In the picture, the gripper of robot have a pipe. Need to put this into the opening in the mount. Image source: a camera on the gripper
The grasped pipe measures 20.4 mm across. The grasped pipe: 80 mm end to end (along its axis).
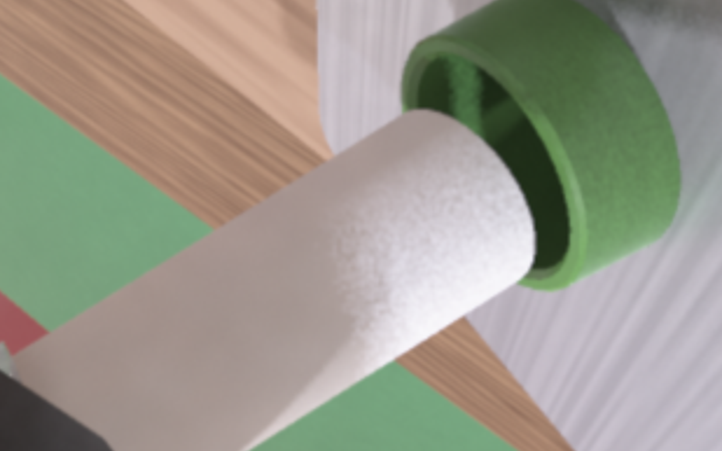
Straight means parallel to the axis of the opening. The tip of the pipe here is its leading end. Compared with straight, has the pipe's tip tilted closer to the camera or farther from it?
Farther from the camera.
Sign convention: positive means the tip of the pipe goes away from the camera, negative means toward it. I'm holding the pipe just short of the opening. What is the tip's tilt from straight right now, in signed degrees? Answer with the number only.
7
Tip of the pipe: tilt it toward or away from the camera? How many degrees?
Toward, 7°
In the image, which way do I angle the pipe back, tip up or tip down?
Tip down
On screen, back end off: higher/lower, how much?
Lower, 4°
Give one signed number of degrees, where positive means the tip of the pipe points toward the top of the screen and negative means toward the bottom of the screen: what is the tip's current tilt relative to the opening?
4
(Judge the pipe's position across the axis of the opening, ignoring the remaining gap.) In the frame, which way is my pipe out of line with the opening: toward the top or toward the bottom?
bottom
